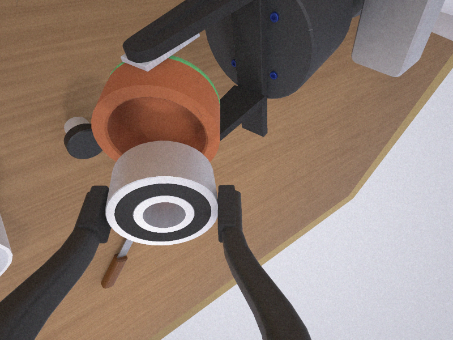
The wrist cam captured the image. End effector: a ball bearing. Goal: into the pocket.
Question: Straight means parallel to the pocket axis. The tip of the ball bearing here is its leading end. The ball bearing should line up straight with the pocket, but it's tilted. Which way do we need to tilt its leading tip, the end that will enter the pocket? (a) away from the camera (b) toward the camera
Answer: b
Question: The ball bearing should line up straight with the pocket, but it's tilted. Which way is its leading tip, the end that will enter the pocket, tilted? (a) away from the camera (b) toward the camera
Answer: a
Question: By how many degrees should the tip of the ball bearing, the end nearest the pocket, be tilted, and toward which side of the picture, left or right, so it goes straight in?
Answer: 6° to the right
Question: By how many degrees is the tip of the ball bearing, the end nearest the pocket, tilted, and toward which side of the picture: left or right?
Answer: 6° to the left
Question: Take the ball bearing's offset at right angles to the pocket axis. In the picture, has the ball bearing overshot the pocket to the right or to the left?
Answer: It has overshot to the right.
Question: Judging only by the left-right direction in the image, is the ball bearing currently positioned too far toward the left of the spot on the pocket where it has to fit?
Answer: No
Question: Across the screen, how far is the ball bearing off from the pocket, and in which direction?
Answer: 6.1 mm to the right
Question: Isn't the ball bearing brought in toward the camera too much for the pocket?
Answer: No
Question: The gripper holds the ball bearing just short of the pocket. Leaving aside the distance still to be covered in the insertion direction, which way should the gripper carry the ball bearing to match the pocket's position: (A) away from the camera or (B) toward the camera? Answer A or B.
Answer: B
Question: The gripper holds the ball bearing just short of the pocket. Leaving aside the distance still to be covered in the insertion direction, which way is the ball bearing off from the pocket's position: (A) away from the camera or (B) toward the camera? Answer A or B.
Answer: A
